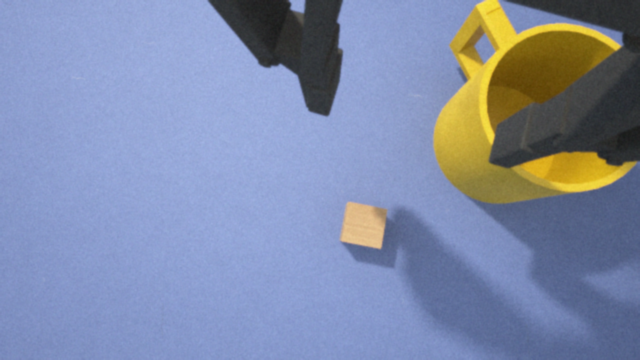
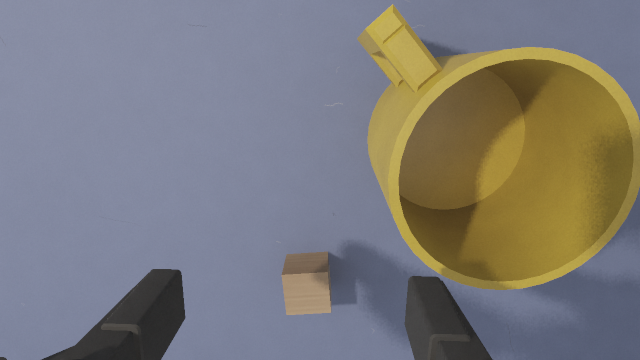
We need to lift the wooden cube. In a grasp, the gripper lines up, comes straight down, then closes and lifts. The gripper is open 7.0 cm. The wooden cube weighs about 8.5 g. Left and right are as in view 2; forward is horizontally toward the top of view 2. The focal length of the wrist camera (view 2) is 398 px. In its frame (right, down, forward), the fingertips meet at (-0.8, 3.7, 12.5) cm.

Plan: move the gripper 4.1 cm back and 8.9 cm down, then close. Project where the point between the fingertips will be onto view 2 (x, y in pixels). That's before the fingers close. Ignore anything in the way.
(309, 273)

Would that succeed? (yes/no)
yes

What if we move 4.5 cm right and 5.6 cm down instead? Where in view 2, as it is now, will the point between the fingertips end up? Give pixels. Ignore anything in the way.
(407, 230)

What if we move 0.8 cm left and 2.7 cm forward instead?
(267, 218)

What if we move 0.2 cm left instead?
(287, 298)
